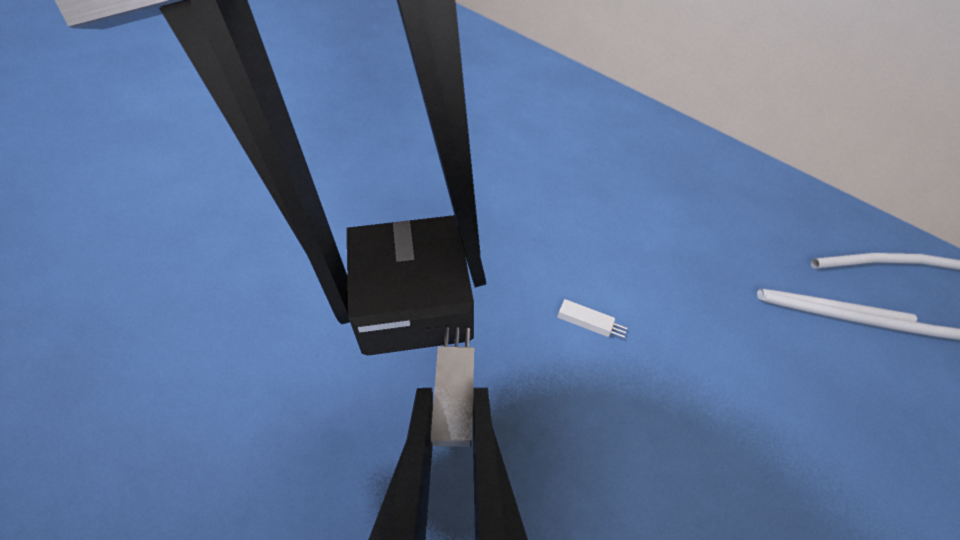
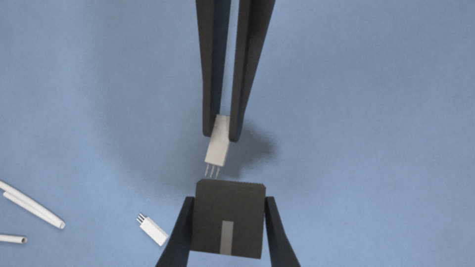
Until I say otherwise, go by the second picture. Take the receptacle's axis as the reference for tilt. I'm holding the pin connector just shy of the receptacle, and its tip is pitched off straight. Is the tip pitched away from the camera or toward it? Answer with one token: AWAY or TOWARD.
AWAY
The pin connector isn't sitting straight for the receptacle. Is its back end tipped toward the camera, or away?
Toward
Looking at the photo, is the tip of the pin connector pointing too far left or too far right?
It's pointing too far left.
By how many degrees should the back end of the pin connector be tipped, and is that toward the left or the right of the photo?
9°, toward the left.
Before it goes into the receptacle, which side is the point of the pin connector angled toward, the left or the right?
It's angled toward the left.
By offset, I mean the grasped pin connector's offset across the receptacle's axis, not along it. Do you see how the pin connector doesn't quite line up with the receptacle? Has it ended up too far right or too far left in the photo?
It's ended up too far left.
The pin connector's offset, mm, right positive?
-4 mm
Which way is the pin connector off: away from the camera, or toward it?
away
